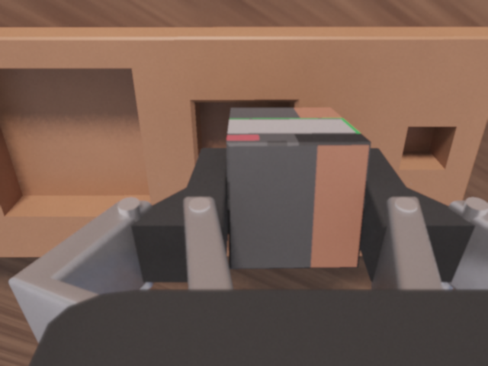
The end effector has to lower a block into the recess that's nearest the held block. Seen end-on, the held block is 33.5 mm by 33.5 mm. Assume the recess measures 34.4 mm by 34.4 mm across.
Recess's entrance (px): (244,149)
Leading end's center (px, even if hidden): (279,155)
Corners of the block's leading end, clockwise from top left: (232,109), (328,109), (322,197), (234,198)
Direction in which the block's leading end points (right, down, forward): [-0.02, -0.34, 0.94]
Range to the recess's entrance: 14.9 cm
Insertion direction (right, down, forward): [-0.01, -0.50, 0.87]
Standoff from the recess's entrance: 5.3 mm
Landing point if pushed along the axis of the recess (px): (278,148)
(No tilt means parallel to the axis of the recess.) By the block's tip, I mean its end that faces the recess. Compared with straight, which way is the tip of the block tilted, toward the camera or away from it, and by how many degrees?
Away from the camera, 10°
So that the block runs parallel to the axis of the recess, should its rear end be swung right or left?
Left
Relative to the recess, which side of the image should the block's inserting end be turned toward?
Right
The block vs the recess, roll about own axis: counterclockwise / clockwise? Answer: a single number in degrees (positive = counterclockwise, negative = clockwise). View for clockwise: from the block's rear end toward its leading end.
0
